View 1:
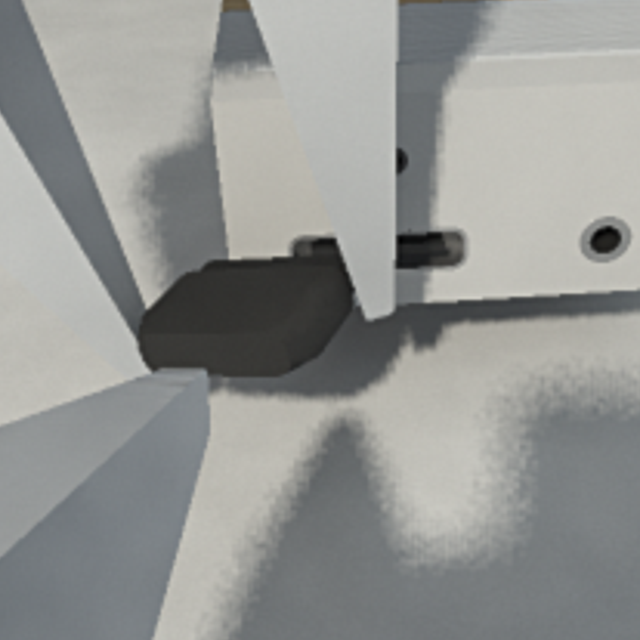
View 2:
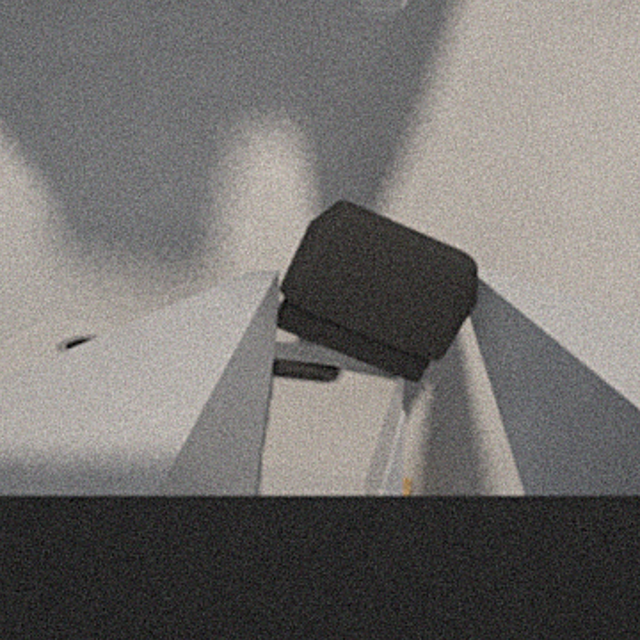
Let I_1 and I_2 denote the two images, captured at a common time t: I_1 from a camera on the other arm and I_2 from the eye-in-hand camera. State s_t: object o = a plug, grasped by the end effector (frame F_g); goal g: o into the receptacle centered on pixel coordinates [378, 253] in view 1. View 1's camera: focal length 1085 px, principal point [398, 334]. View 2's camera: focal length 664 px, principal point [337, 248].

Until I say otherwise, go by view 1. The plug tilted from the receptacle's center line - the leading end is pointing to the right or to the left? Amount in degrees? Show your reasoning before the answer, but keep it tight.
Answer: Leading end at [281, 273]
20 mm back along its center line: [229, 334]
If it were straight, that would be at [281, 337]
The difference has a component of 52.6 px to the left
At about 6.21 px/mm, that's 52.6 / 6.21 = 8.5 mm
Its rear end leans asin(8.5 / 20) = 25° that way, so its leading end points to the right
Answer: right, 25 deg

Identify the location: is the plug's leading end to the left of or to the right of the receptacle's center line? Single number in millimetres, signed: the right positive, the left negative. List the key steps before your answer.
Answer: Leading end at [281, 273], receptacle at [378, 253]
Gap along the axis ≈ 6.5 mm
Pushed straight in, it lands at [281, 254]
Its miss has a component of 96.6 px to the left
Scale that way ≈ 5.49 px/mm
Offset = 96.6 / 5.49 = 17.6 mm
Answer: -17.6

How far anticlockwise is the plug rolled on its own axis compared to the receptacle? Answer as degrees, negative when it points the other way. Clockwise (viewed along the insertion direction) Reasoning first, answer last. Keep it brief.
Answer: Across its leading end, its midline runs from [276, 256] to [287, 289]
Matched to the receptacle, that would run from [280, 256] to [283, 289]
So it's rolled about 14° anticlockwise
Answer: 14

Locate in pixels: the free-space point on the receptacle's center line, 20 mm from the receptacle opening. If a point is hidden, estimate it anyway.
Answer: [387, 313]

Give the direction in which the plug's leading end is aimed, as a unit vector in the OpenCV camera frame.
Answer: [0.34, -0.54, 0.77]

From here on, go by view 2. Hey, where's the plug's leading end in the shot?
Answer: [347, 347]

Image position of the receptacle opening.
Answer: [264, 365]

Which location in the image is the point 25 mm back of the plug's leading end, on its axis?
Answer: [405, 239]

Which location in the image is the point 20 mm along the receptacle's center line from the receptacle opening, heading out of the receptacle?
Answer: [260, 273]

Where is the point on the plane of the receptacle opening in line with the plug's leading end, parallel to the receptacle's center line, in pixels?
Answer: [347, 377]
